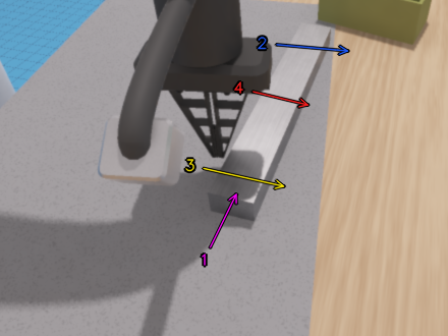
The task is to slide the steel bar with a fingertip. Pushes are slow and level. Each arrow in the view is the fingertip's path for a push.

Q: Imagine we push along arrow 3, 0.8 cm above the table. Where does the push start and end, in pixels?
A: From [203, 168] to [283, 186]

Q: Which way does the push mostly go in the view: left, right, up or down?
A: right

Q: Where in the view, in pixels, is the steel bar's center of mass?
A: [283, 100]

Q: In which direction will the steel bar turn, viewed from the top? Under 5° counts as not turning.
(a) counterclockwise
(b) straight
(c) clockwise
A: a
